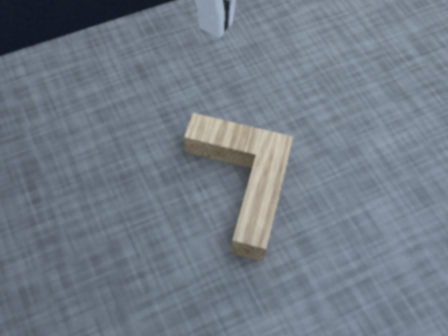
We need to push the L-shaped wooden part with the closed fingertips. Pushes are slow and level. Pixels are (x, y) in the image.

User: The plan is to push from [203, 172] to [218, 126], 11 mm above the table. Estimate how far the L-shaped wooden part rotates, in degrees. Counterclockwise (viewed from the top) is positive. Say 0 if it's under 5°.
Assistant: -28
